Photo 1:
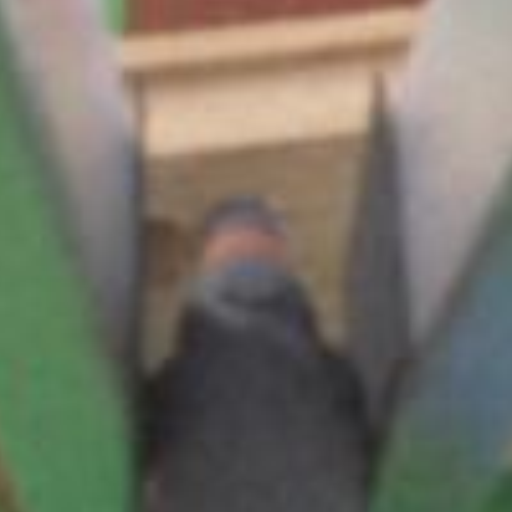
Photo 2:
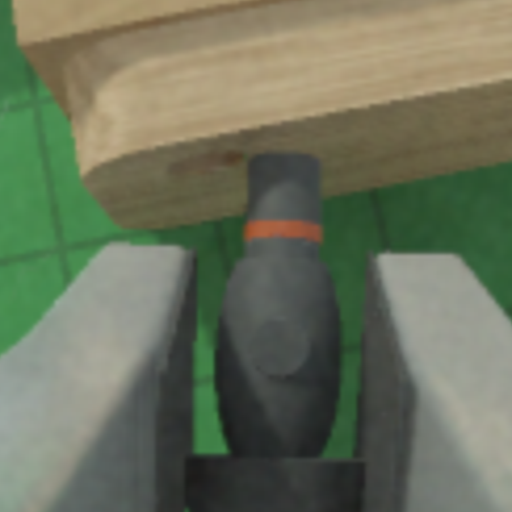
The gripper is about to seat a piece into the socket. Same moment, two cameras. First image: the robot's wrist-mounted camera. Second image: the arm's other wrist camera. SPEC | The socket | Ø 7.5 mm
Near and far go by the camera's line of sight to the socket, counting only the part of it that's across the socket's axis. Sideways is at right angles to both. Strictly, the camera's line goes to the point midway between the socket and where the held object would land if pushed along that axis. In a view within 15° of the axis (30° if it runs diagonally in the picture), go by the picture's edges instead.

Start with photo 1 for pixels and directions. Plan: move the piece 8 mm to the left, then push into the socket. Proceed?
Not yet. Tilt the piece's rear end 12° to the right and 6° away from the viewer, pivoting on its leading end. Then make that move, and slide it straight in.

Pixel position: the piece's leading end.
(239, 230)

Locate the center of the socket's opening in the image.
(148, 258)

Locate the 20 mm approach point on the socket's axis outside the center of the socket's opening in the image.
(211, 403)

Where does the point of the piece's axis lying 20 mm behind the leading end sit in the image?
(250, 372)

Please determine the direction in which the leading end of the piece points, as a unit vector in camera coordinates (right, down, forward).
[-0.03, -0.63, 0.78]

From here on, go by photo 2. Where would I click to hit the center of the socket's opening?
(204, 163)

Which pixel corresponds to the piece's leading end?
(284, 160)

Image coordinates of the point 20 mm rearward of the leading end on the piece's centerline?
(277, 385)

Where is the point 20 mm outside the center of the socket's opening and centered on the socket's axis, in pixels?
(246, 378)

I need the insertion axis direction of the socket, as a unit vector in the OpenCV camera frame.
[-0.19, -0.96, 0.21]

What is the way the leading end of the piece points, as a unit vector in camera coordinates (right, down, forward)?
[0.04, -0.97, 0.23]

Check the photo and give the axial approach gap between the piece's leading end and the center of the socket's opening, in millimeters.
2

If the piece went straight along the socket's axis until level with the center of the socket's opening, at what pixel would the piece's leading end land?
(280, 141)

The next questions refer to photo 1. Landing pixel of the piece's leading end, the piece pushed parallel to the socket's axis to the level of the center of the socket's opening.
(233, 218)
